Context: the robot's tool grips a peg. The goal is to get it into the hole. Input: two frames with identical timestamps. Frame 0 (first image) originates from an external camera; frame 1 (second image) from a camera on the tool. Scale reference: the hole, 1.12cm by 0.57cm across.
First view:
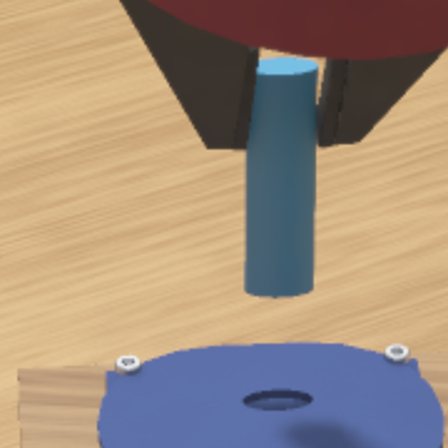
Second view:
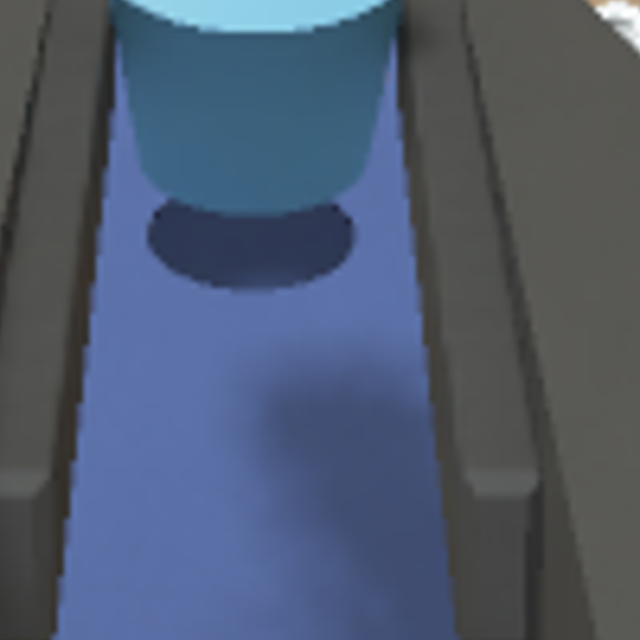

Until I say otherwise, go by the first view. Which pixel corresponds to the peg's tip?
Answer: (279, 288)
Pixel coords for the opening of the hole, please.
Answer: (277, 400)
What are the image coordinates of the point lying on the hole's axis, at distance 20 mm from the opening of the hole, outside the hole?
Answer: (278, 292)
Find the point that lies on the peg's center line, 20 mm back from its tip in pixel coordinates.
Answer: (280, 176)
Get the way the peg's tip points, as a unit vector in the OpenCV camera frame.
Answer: [-0.02, 0.86, 0.51]
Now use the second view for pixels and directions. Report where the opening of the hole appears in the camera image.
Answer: (251, 235)
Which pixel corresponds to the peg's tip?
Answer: (253, 157)
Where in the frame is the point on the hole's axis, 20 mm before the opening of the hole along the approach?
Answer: (250, 176)
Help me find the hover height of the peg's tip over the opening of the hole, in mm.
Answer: 20.1
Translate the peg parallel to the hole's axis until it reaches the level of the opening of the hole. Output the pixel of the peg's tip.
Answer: (253, 217)
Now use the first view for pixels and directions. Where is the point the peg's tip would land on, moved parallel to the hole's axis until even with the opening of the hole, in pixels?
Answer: (277, 396)
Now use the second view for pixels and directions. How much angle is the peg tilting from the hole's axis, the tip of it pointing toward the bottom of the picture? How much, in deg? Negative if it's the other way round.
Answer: +1
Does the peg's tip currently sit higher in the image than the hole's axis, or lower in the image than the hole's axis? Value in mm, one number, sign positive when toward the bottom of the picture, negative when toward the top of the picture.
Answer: -0.9
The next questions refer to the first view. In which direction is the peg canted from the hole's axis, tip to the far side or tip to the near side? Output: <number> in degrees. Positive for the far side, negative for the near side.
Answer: -1
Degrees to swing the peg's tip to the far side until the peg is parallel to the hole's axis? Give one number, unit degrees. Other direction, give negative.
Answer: +1
